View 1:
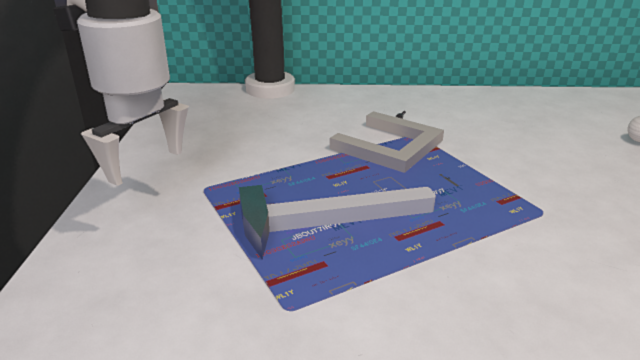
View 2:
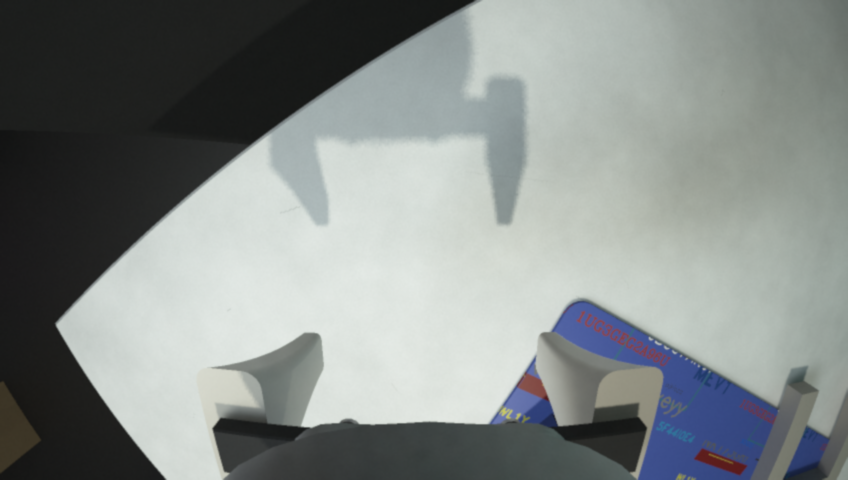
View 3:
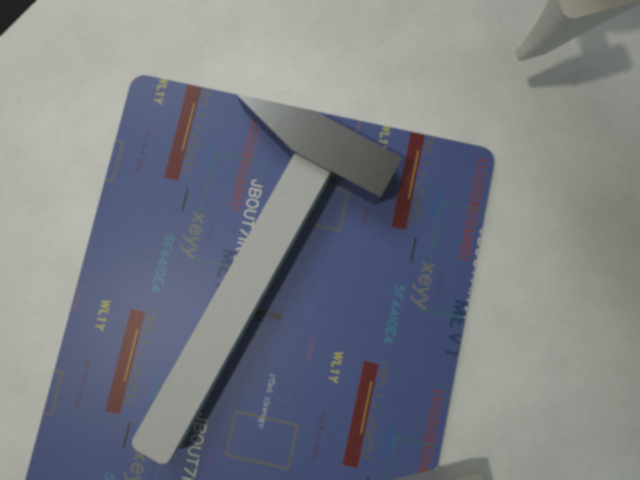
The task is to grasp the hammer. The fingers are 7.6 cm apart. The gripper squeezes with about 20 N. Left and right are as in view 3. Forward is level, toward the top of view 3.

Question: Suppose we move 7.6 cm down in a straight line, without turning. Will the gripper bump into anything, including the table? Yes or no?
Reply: Yes
